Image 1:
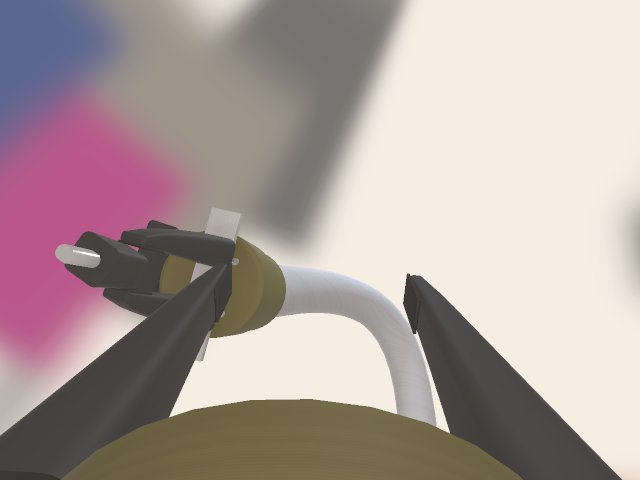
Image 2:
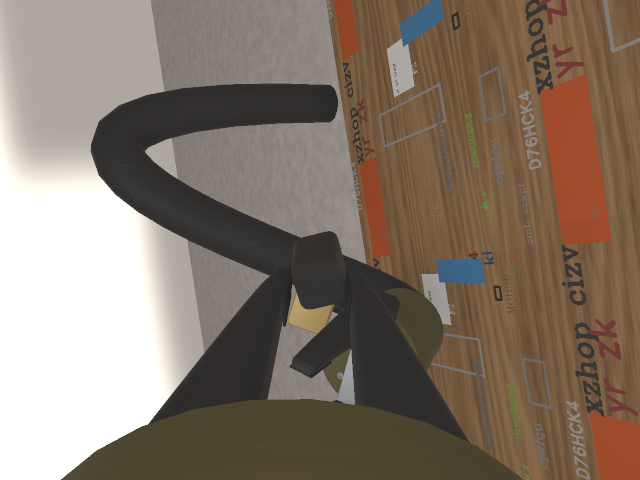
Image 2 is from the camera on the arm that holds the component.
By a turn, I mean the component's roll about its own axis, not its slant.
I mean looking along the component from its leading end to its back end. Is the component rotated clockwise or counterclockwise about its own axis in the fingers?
Clockwise
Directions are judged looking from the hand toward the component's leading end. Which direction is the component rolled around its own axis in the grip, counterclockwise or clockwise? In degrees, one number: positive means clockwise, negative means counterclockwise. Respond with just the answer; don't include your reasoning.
-18.5
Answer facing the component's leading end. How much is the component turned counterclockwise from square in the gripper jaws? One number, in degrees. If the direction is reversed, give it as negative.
-18.5
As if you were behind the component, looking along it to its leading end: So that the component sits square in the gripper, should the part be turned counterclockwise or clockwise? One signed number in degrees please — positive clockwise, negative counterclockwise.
18.5
